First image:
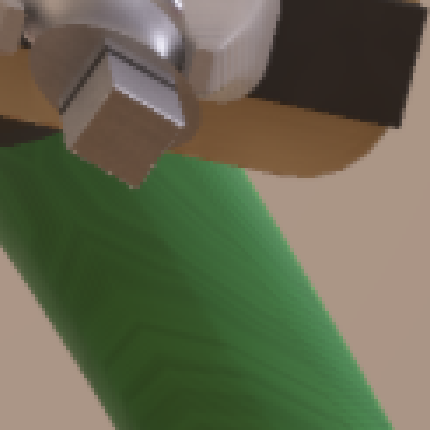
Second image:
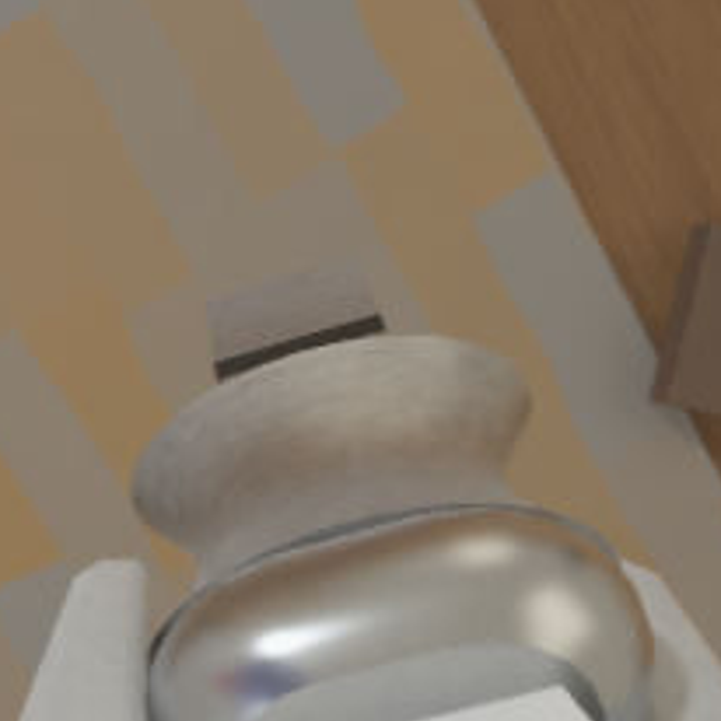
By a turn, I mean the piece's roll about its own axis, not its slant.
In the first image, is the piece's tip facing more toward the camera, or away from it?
toward
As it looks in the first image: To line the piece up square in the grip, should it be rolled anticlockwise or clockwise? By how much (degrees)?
anticlockwise, 19°
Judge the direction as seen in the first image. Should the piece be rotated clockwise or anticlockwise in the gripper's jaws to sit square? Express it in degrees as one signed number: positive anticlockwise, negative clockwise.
19
